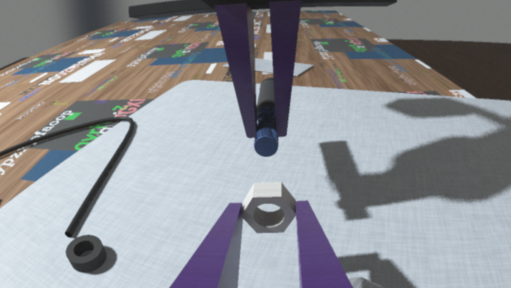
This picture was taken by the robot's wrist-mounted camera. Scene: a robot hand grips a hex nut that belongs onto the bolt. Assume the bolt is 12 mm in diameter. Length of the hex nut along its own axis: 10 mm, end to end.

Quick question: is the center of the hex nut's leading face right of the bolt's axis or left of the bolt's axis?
right
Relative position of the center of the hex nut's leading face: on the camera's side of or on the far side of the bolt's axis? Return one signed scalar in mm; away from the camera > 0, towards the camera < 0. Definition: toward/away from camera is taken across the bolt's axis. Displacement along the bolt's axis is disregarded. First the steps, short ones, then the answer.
Leading end at [269, 200], bolt at [266, 146]
Gap along the axis ≈ 25.6 mm
Pushed straight on, it lands at [270, 168]
Its miss has a component of 21.4 px away from the camera
Scale that way ≈ 1.78 px/mm
Offset = 21.4 / 1.78 = 12.0 mm
Answer: +12.0
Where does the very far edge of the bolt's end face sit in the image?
[265, 157]
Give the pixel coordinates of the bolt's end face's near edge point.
[266, 136]
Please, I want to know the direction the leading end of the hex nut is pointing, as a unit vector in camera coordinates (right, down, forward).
[0.00, -0.32, 0.95]
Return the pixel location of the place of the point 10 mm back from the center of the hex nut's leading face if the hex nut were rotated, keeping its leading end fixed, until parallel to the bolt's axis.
[268, 215]
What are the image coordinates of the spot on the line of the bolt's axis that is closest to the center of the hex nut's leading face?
[263, 176]
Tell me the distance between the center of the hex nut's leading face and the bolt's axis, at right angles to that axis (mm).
12.4 mm
